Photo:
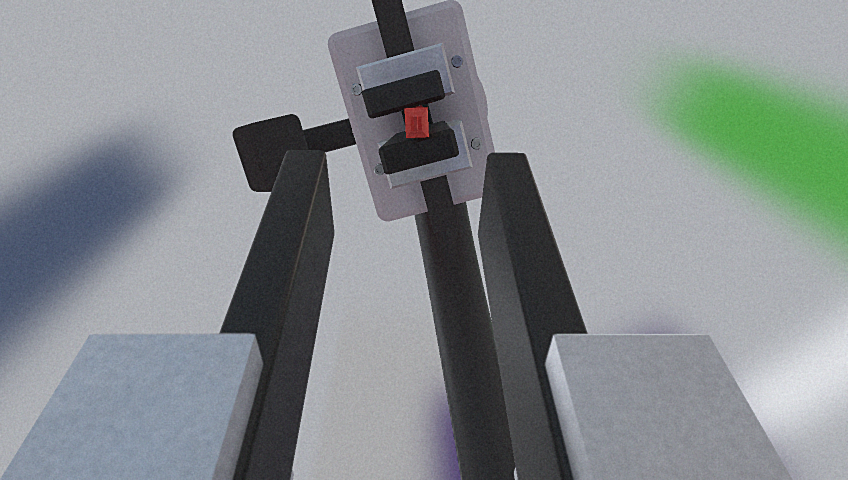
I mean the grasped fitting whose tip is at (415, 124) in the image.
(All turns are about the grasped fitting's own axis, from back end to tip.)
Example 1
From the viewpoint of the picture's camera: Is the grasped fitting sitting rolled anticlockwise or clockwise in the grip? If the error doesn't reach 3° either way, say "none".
clockwise

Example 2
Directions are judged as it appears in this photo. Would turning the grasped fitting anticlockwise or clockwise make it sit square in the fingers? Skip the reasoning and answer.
anticlockwise

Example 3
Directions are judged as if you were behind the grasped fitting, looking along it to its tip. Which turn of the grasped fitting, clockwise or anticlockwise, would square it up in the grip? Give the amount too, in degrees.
clockwise, 12°
